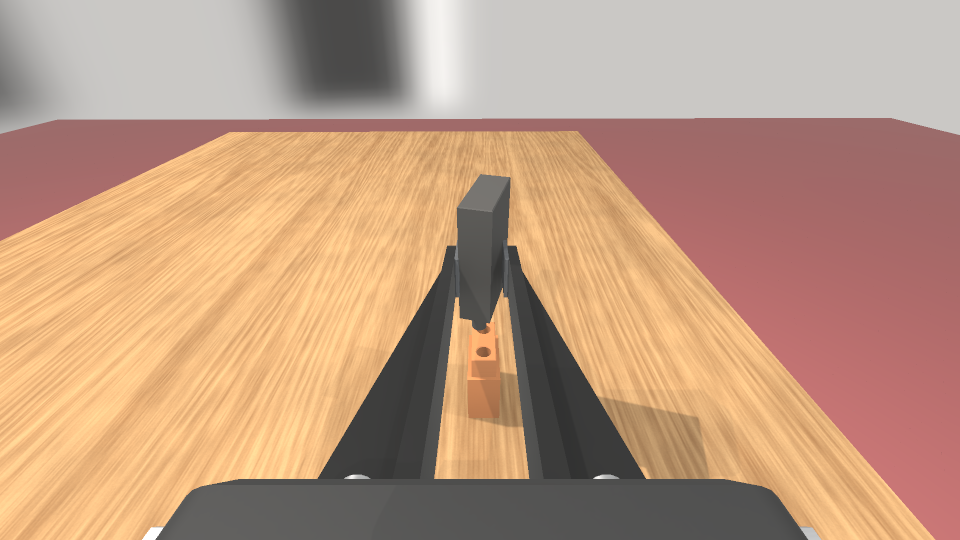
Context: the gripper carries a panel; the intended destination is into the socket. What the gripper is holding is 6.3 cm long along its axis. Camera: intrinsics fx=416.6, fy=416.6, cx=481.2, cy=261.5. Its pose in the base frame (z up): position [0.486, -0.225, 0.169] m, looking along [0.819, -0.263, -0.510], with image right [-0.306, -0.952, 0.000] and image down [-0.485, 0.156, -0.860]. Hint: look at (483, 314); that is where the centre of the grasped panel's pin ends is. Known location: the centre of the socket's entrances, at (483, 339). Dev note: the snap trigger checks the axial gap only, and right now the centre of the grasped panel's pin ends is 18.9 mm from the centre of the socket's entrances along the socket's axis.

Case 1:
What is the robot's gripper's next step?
Swing the panel's tail end 3 degrees away from the viewer, pivoting on its leading end. Roll it 14 degrees anticlockwise, as seen from its tail end. Shift the panel 4 mm away from the viewer. Then push it straight in.
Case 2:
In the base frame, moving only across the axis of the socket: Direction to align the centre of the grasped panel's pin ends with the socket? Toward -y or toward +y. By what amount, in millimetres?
1 mm -y
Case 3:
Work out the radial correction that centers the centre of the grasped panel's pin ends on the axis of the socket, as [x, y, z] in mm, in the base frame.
[3.8, -1.3, 0.0]
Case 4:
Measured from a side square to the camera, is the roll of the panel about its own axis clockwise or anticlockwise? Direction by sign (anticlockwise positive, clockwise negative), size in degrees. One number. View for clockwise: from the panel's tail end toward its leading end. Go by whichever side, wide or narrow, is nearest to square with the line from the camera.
-14
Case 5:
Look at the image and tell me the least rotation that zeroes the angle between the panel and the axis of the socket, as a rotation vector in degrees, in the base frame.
[0, 3, 0]
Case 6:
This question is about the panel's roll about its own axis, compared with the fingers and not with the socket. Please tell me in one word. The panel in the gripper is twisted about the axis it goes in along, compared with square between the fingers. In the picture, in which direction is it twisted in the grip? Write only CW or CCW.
CW
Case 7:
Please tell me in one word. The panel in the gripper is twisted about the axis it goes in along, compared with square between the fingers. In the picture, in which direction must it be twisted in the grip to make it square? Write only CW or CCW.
CCW
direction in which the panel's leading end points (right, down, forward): [-0.01, 0.84, 0.55]
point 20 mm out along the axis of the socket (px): (483, 307)
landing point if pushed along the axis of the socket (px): (483, 345)
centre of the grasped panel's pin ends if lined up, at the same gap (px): (483, 309)
